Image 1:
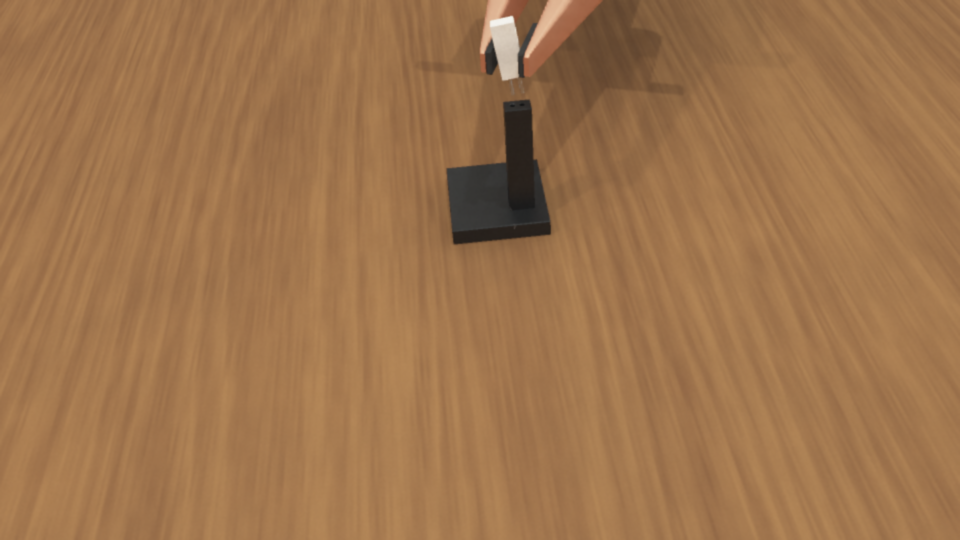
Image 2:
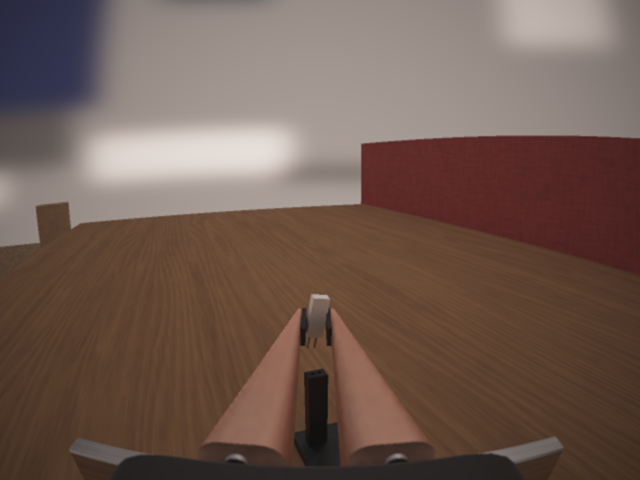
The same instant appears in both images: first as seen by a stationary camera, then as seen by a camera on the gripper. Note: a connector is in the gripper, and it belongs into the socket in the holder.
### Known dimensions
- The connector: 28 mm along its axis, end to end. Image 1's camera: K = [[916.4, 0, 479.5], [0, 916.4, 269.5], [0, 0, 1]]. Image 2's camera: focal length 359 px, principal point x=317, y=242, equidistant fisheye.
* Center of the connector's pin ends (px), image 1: x=517, y=93
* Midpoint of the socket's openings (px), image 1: x=517, y=104
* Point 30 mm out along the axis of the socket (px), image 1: x=514, y=30
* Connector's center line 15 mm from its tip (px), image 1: x=509, y=55
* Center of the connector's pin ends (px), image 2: x=310, y=347
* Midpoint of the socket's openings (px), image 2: x=316, y=373
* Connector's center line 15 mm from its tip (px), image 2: x=315, y=320
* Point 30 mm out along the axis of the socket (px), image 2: x=315, y=317
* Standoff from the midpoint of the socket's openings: 10.0 mm
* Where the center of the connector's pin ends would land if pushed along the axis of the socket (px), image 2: x=310, y=364
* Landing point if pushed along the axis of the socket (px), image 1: x=518, y=117
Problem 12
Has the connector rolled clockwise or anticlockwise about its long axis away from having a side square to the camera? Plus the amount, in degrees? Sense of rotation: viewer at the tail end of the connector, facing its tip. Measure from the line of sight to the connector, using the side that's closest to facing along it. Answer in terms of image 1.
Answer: Hard to tell from this view: probably between 26 degrees clockwise and 6 degrees anticlockwise. A closer look or another angle would help.
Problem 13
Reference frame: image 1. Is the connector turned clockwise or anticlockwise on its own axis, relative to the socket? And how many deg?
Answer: Can't tell exactly from this view: somewhere between 24 degrees clockwise and 8 degrees anticlockwise. I'd look again from closer, or from another side.
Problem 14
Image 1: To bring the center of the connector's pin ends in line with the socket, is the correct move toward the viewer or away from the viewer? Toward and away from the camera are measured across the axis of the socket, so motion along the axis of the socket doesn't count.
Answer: Away
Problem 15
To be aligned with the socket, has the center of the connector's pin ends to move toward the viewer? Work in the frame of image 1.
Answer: No
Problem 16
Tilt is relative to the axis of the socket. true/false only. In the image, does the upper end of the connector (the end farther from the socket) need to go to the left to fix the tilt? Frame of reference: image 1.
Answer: false
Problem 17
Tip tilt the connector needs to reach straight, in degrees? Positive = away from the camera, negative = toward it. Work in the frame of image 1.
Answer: +4°
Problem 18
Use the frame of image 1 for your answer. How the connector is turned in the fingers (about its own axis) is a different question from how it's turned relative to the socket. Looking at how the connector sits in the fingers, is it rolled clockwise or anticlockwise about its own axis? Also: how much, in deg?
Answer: Unclear from this view: somewhere between 12 degrees anticlockwise and 44 degrees anticlockwise. I'd look again from closer, or from another side.
